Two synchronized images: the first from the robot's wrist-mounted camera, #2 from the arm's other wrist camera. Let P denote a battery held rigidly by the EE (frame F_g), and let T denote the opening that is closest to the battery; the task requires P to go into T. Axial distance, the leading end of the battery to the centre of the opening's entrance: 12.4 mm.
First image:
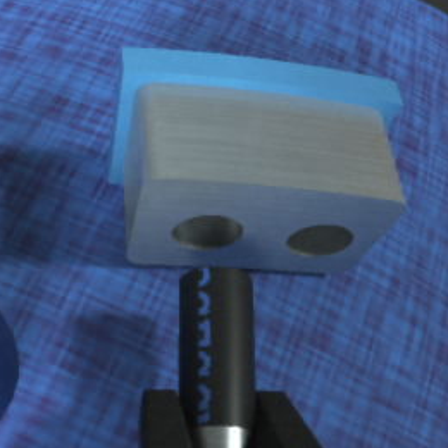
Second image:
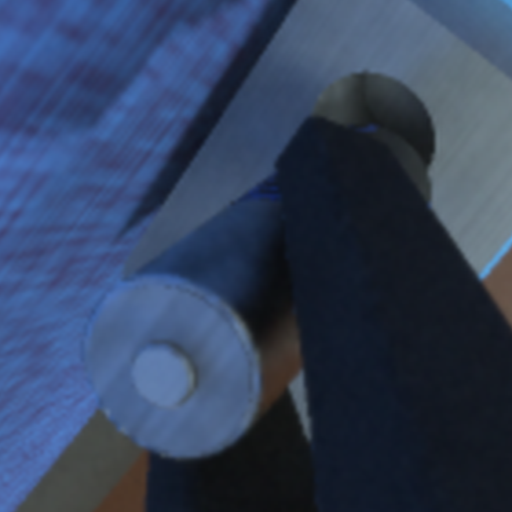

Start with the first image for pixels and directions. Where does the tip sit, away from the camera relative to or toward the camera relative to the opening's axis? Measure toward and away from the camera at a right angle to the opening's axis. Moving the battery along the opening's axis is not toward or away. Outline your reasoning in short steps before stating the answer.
The first image: tip at (215, 280), opening at (207, 233)
The second image: tip at (366, 190), opening at (371, 136)
Let g be the gap along the axis, d the offset away from the first image's camera, and s the offset to the right in the first image
s ≈ 0.8 mm
In the first image it looks 9.2 mm out along the axis: 0.88 g + 0.48 d = 9.2
In the second image it looks 3.6 mm across the axis (down is positive): -0.93 d + 0.38 s = 3.6
Solving: g = 12.4 mm, d = -3.5 mm
Final answer: toward

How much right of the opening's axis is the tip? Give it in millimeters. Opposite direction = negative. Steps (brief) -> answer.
Tip at (215, 280), opening at (207, 233)
Gap along the axis ≈ 12.4 mm
Pushed straight in, it lands at (210, 224)
Its miss has a component of 4.0 px right
Scale that way ≈ 4.91 px/mm
Offset = 4.0 / 4.91 = 0.8 mm
Final answer: 0.8

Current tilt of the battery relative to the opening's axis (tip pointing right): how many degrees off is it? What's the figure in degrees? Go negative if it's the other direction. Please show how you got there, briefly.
Tip at (215, 280)
30 mm back along its center line: (216, 434)
If it were straight, that would be at (226, 433)
The difference has a component of 10.0 px left
At about 5.5 px/mm, that's 10.0 / 5.5 = 1.8 mm
Its rear end leans asin(1.8 / 30) = 3° that way, so its tip points right
Final answer: 3
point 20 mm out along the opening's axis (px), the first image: (215, 323)
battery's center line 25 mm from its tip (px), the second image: (286, 264)
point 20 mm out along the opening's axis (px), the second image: (316, 193)
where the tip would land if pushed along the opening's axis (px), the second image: (397, 155)
